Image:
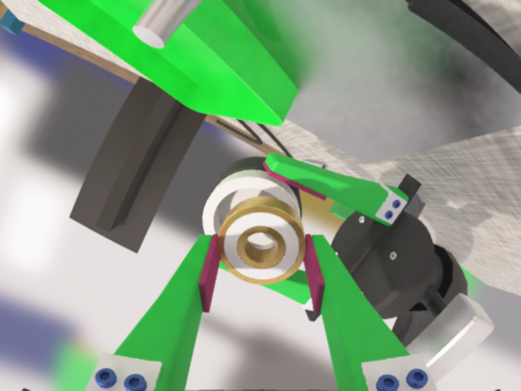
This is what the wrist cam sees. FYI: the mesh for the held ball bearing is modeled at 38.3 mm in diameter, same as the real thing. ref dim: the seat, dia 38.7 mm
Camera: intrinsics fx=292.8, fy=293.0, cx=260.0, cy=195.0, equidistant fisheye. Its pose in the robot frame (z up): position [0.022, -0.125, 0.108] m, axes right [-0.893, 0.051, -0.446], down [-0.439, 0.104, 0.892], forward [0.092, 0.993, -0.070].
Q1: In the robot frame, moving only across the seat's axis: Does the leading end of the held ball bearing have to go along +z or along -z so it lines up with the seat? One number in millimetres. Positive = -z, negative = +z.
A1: -2.5
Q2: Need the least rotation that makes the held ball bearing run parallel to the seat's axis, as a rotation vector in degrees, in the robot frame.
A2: [-2, 0, -1]
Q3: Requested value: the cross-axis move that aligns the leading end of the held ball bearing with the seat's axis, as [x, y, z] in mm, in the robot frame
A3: [6.0, -0.1, 2.5]
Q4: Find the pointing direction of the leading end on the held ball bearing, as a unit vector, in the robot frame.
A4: [0.16, 0.92, -0.36]
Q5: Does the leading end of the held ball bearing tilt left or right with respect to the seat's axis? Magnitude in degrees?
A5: 0 deg
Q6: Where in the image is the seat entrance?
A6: (251, 225)
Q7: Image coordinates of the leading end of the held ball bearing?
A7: (262, 235)
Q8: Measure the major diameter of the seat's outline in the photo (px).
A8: 77 px
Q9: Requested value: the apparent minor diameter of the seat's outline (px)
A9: 69 px
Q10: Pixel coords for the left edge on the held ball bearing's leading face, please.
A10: (222, 228)
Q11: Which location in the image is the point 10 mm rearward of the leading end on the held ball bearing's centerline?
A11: (261, 245)
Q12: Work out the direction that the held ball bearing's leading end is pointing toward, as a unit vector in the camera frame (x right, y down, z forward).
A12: [0.06, -0.30, 0.95]
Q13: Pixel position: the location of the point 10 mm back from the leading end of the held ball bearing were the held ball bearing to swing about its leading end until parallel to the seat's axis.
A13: (261, 246)
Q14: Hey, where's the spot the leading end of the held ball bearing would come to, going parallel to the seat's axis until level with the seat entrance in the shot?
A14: (264, 226)
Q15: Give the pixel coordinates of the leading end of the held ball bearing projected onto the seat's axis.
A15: (248, 234)
